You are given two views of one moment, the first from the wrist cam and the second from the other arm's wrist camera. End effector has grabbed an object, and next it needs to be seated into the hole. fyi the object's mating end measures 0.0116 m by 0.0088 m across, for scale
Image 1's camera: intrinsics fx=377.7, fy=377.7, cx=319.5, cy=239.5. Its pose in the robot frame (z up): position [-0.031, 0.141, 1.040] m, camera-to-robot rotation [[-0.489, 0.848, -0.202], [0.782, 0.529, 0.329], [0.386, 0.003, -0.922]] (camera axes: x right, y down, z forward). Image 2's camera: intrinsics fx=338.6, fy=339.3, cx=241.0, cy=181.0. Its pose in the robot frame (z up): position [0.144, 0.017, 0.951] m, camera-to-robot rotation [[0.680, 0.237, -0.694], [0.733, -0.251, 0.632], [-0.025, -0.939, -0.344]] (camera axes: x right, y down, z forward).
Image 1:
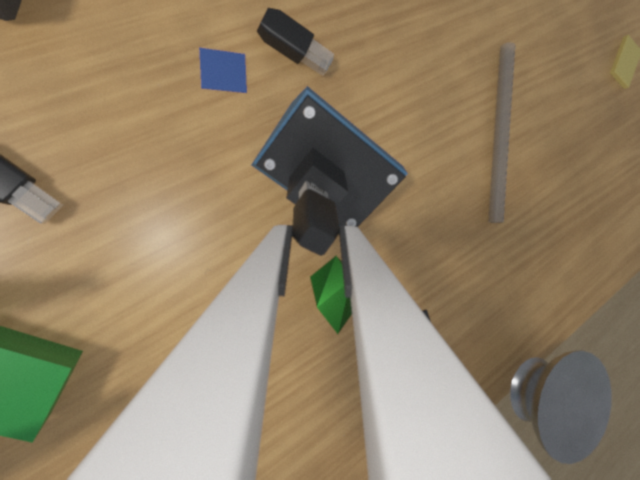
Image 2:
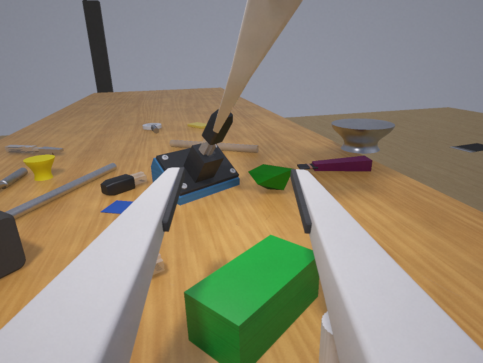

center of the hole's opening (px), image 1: [317, 195]
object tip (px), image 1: [313, 192]
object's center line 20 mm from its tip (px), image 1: [314, 212]
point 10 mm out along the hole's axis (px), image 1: [317, 204]
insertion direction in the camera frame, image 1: [-0.02, -0.51, 0.86]
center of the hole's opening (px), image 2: [208, 151]
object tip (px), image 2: [205, 150]
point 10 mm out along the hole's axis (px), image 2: [212, 143]
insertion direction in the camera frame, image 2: [-0.39, 0.61, 0.69]
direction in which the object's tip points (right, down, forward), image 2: [-0.41, 0.62, 0.67]
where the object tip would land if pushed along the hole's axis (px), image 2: [205, 151]
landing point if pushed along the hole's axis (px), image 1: [313, 191]

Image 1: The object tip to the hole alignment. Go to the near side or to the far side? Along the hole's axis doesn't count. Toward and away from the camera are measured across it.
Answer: far side

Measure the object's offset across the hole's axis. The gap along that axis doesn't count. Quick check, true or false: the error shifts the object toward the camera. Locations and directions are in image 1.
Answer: True

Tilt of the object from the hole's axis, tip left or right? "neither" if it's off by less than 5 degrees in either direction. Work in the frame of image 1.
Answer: neither

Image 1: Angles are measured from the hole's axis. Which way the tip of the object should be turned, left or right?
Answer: It should be turned to the right.

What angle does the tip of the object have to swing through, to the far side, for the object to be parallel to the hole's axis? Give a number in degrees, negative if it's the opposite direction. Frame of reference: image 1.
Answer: +1

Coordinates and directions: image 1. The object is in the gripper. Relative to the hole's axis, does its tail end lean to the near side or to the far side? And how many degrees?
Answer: 1 degree to the far side

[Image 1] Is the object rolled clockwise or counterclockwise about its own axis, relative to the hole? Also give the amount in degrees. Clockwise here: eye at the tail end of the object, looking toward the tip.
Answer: 7 degrees counterclockwise
